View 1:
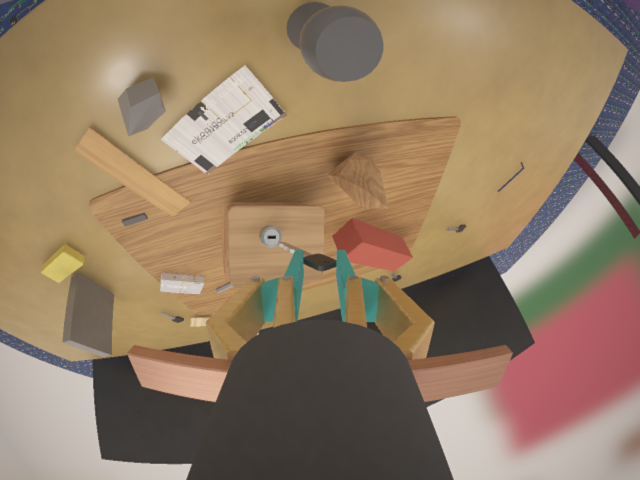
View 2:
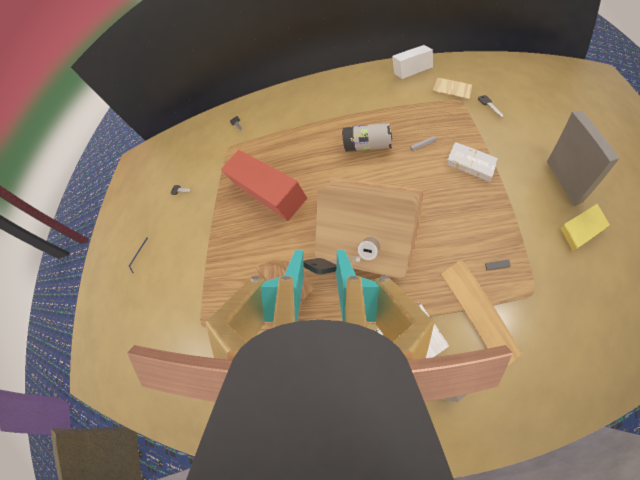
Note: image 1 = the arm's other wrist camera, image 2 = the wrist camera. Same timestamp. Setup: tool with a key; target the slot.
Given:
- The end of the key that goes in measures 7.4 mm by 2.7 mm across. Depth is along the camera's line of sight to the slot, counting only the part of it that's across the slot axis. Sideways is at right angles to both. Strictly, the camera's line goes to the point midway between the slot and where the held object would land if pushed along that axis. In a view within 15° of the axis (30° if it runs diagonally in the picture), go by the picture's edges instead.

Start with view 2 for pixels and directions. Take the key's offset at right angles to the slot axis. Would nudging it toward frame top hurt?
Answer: Yes

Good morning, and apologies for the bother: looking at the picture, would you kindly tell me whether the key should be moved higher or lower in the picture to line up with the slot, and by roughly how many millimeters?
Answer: Lower, by 1.6 mm

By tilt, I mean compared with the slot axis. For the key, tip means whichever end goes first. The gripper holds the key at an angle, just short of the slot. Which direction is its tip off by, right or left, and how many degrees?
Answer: Right, 24 degrees

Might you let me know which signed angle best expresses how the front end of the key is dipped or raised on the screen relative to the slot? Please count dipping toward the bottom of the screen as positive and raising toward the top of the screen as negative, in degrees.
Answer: +10°
